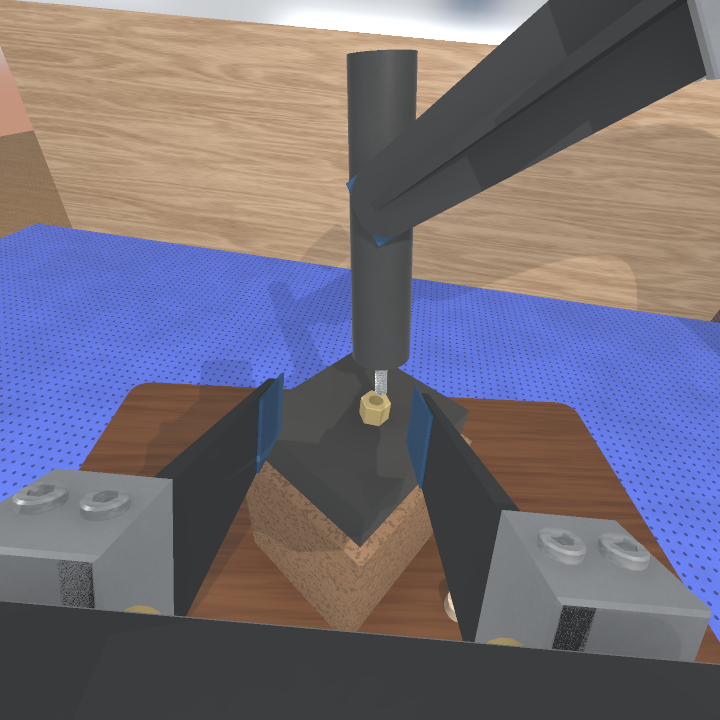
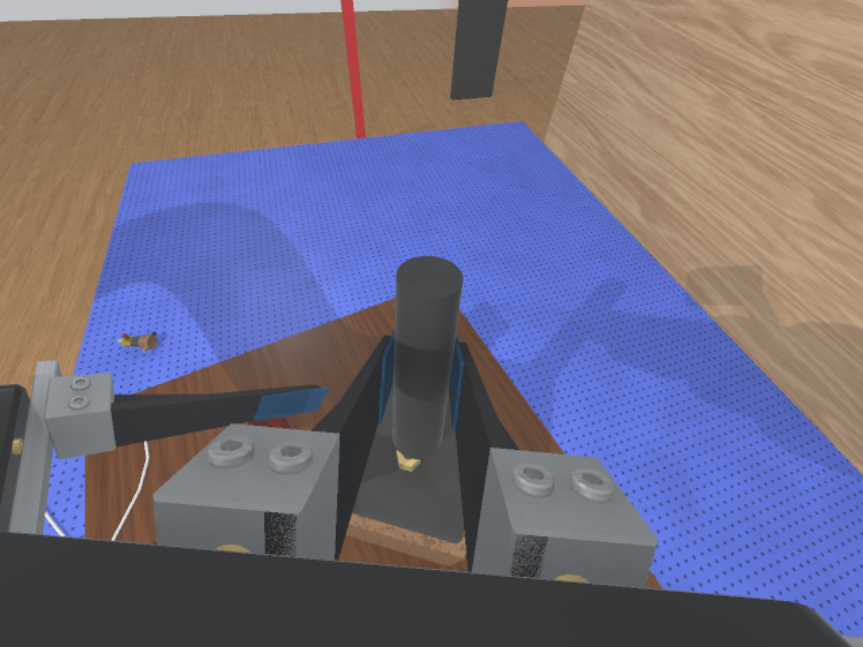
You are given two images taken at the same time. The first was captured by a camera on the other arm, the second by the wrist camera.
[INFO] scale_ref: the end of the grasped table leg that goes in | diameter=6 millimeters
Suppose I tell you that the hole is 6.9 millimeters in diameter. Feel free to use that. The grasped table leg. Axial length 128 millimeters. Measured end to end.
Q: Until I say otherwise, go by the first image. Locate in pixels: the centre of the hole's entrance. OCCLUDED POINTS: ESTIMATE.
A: (376, 399)

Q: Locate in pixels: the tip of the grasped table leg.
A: (381, 391)

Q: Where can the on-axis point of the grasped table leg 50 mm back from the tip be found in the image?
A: (381, 298)

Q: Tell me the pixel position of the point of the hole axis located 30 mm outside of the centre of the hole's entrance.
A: (383, 350)

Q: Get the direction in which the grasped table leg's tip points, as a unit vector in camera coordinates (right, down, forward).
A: [0.04, 0.81, 0.58]

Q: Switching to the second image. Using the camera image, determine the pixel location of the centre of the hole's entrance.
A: (408, 453)

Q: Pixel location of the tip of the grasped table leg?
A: (416, 453)

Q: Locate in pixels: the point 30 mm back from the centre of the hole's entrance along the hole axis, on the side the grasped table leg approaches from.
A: (408, 436)

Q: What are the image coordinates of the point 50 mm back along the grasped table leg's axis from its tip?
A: (419, 407)

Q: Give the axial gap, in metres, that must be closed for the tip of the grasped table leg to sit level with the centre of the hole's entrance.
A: 0.002 m

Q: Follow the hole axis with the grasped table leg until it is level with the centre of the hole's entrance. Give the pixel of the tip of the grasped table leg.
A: (416, 454)

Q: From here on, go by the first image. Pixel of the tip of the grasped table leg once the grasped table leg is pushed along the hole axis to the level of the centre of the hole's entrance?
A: (380, 395)

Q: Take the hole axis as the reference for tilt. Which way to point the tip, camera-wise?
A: Away from the camera.

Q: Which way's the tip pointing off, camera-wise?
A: Toward the camera.

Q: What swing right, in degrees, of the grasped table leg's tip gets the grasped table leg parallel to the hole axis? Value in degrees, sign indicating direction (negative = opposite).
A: -7

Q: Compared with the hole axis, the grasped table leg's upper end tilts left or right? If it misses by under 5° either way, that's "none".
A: Left

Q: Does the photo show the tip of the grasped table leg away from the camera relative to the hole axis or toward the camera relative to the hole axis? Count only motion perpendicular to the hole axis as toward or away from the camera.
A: Away

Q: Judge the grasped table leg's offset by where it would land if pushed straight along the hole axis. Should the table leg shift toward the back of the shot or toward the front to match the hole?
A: Toward the front
